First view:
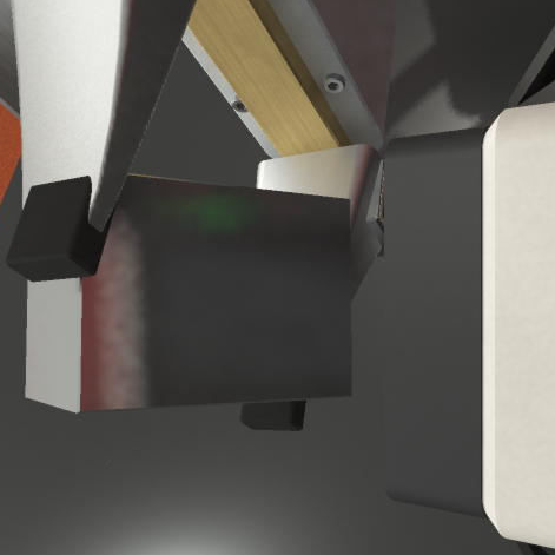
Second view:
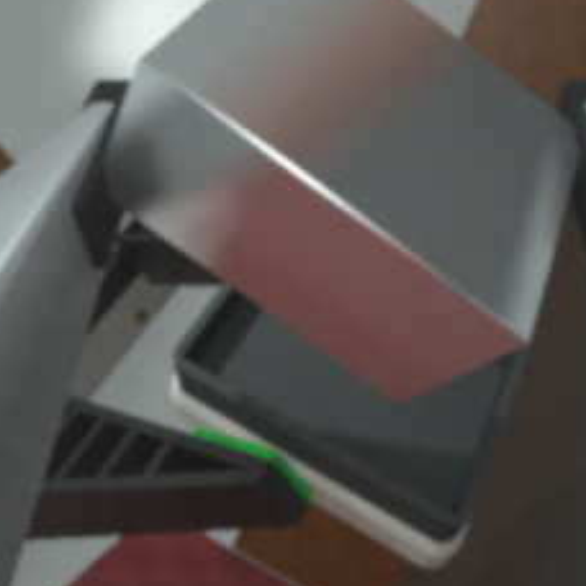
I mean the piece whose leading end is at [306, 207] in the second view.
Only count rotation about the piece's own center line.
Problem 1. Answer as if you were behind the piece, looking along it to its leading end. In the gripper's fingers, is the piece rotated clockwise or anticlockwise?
clockwise
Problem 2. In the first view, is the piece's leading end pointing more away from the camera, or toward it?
toward
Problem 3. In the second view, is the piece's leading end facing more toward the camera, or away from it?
away
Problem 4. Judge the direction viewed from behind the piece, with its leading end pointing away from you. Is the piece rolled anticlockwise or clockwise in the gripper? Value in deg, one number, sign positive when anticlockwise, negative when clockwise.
-27
